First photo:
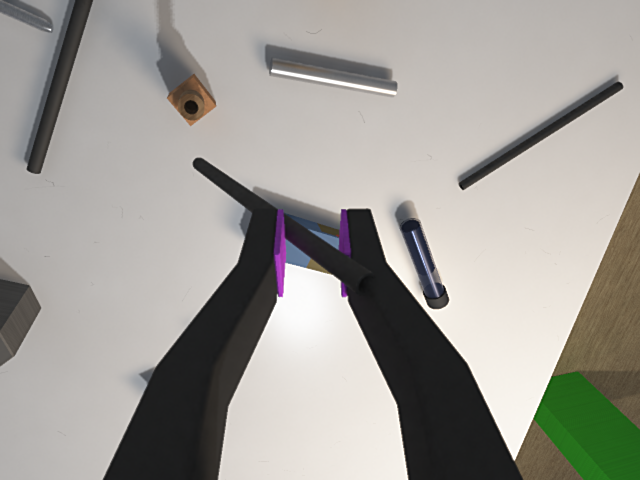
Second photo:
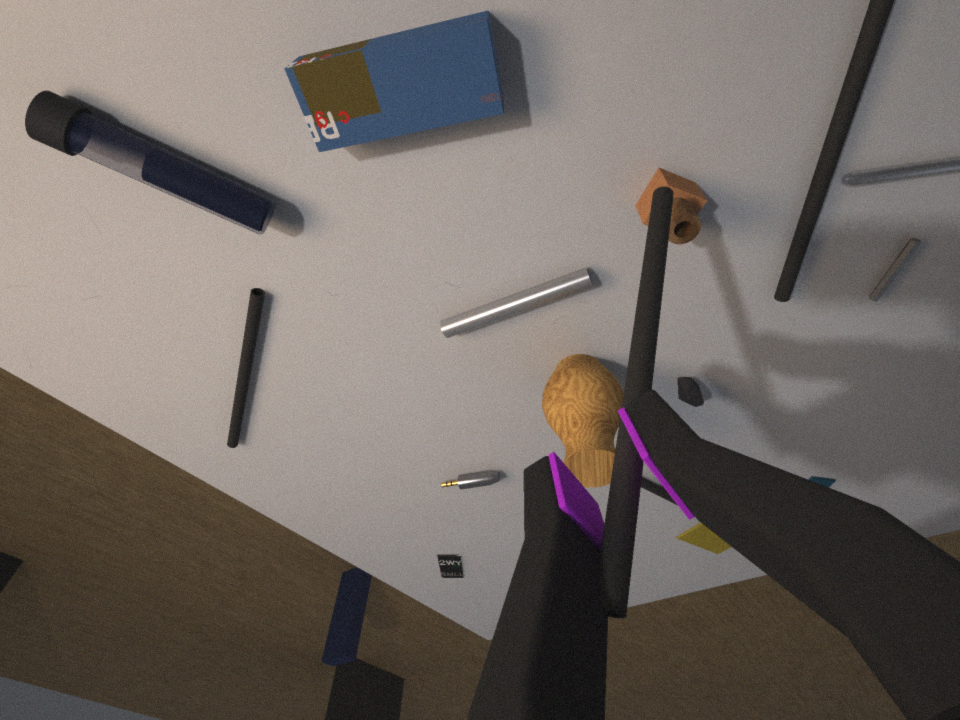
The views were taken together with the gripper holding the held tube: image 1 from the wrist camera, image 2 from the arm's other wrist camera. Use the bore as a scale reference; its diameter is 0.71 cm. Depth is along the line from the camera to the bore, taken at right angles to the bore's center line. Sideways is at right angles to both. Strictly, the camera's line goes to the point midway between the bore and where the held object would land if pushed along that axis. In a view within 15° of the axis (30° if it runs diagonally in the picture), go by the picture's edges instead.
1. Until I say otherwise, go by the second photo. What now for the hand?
Swing the held tube's tail end 19° right and 3° towards the camera, pivoting on its leading end. Move the held tube 0.7 mm right and 25.8 mm away from the camera. Then push it straight in.
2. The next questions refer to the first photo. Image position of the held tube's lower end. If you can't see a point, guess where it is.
[199, 163]
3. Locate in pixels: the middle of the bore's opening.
[191, 107]
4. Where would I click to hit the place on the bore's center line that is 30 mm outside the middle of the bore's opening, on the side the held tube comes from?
[189, 120]
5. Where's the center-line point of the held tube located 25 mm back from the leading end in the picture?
[216, 176]
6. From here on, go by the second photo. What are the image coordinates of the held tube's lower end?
[663, 194]
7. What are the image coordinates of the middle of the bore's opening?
[683, 229]
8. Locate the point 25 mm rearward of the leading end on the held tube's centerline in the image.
[656, 243]
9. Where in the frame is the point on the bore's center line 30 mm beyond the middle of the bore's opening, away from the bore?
[704, 271]
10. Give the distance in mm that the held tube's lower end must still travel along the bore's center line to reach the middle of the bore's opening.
13.8 mm
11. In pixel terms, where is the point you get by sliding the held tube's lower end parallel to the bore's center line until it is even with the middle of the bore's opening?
[654, 178]
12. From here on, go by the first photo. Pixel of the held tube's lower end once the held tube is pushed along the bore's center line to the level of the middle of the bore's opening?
[199, 156]
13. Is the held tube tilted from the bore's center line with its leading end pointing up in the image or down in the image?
Down
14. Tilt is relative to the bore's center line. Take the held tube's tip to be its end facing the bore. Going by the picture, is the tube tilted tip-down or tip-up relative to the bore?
tip-down
